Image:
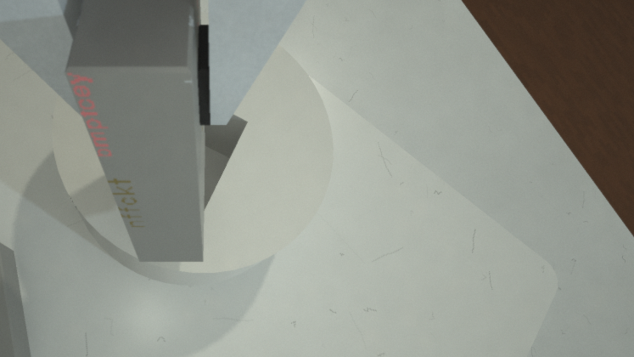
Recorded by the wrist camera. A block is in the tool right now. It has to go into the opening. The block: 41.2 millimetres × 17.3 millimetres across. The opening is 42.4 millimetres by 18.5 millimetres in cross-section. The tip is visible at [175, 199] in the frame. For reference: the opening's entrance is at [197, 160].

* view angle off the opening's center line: 24.5°
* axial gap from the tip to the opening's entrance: 7.7 mm
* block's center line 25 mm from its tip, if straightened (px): [183, 166]
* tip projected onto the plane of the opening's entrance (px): [173, 206]
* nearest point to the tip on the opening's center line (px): [200, 150]

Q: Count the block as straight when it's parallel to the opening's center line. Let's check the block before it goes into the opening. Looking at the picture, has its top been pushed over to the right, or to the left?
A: Left

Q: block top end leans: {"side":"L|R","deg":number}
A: {"side":"L","deg":12.9}

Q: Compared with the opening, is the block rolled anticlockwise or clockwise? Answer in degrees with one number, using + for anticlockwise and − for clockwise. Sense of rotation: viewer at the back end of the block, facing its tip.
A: 23.3

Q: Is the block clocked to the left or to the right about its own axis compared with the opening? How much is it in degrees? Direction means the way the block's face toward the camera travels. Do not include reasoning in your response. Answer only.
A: 23.3° right

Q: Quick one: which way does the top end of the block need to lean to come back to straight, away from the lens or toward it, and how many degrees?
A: Toward the lens, 12.6°

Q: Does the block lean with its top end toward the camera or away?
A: away

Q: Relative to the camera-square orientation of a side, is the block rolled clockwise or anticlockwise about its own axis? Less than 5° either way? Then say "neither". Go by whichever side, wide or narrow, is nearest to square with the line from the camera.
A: clockwise

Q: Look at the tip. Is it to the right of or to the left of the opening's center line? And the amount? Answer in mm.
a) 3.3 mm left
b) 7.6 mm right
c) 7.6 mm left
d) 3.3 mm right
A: a

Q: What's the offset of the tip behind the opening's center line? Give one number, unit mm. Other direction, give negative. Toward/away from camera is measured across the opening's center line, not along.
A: -17.4

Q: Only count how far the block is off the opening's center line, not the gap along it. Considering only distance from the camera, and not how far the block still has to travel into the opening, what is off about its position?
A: It is too close to the camera
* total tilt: 17.9°
